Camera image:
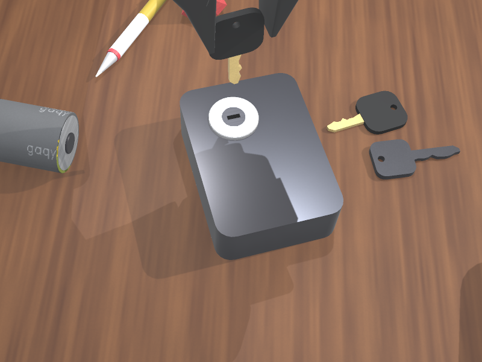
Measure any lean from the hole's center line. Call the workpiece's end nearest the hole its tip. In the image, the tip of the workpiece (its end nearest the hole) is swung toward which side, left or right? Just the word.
right
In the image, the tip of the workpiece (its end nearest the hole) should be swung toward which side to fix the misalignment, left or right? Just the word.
left
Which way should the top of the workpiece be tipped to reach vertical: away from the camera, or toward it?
away
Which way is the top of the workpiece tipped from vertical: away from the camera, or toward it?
toward
